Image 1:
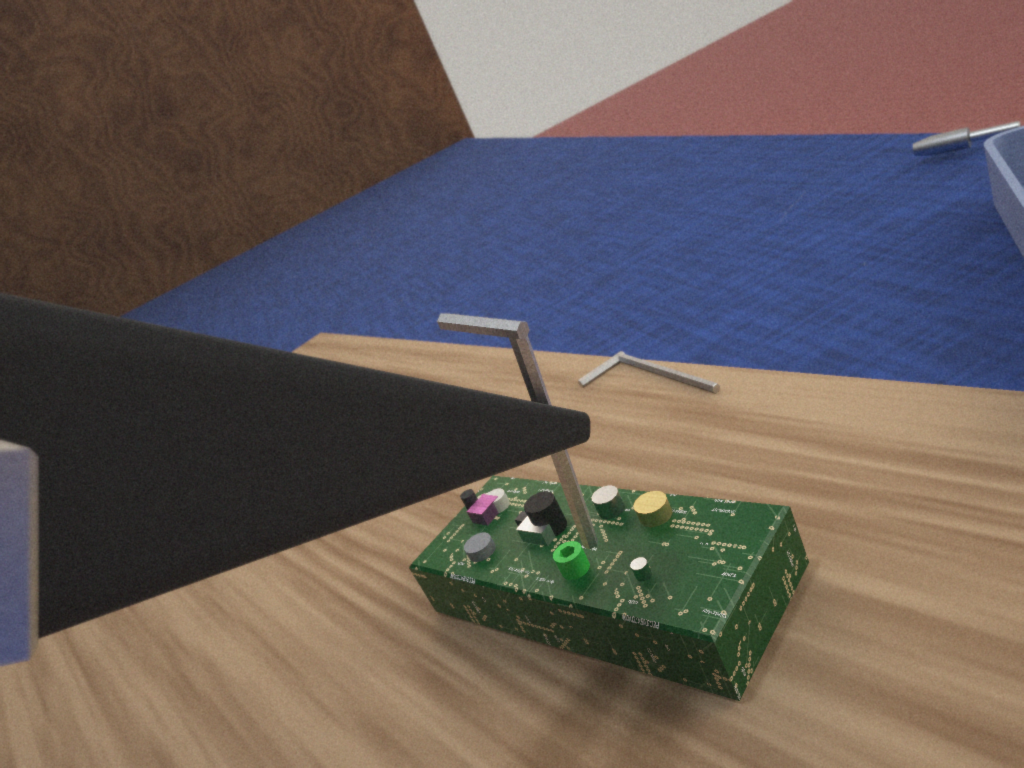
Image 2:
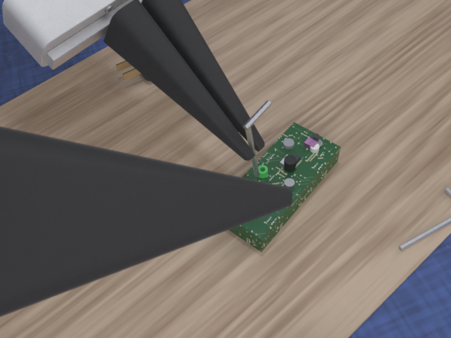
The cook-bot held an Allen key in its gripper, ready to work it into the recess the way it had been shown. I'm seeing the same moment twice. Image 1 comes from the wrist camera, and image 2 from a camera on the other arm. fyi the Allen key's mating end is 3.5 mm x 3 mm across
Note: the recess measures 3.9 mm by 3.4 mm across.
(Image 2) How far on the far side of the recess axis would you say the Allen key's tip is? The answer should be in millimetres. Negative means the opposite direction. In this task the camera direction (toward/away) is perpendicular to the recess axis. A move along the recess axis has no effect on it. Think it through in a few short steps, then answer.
Image 2: lower end at x=257, y=175, recess at x=262, y=169
Image 1: lower end at x=590, y=544, recess at x=567, y=551
Let g be the gap along the axis, d the offset away from image 2's camera, and s the offset to the right in image 2
s ≈ -3.5 mm
In image 2 it looks -3.6 mm out along the axis: 0.6 g + 0.8 d + 0.01 s = -3.6
In image 1 it looks 5.2 mm across the axis (right is positive): -0.97 d + 0.26 s = 5.2
Solving: g = 2.5 mm, d = -6.3 mm
Answer: -6.3
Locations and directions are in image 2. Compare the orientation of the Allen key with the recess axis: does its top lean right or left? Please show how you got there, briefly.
Lower end at x=257, y=175
50 mm back along its center line: x=248, y=129
If it were straight, that would be at x=256, y=121
The difference has a component of 8.3 px left
At about 1.85 px/mm, that's 8.3 / 1.85 = 4.5 mm
Its top leans asin(4.5 / 50) = 5° that way, so its lower end points right
Answer: left
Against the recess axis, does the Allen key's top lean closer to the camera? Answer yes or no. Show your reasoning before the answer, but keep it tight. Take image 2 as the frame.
Lower end at x=257, y=175
50 mm back along its center line: x=248, y=129
If it were straight, that would be at x=256, y=121
The difference has a component of 7.6 px closer to the camera
At about 1.39 px/mm, that's 7.6 / 1.39 = 5.5 mm
Its top leans asin(5.5 / 50) = 6° that way, so its lower end points farther from the camera
Answer: yes
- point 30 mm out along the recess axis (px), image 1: x=511, y=442
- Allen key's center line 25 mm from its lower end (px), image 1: x=559, y=452
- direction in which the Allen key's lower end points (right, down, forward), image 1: [0.30, 0.81, 0.50]
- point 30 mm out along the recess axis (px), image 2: x=262, y=138
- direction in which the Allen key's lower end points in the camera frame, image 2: [0.15, 0.50, 0.85]
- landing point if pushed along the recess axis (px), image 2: x=257, y=177
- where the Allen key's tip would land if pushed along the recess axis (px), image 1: x=595, y=553
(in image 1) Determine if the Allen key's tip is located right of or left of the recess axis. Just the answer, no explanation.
right
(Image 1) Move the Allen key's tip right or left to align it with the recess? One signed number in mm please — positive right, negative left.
-5.3
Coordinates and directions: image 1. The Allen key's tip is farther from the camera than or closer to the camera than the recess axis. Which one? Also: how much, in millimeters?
4.9 mm closer
